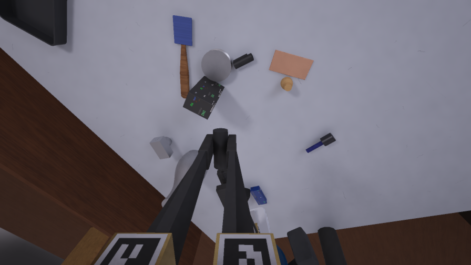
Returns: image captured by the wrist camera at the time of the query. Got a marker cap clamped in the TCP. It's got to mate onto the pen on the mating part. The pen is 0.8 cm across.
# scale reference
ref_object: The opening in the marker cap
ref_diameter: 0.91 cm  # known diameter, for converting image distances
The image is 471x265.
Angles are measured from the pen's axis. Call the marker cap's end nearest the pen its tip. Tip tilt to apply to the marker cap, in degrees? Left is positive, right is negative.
-20°

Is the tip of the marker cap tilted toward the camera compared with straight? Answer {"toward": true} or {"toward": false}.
{"toward": true}

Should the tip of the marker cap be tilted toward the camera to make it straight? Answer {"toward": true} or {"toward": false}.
{"toward": false}
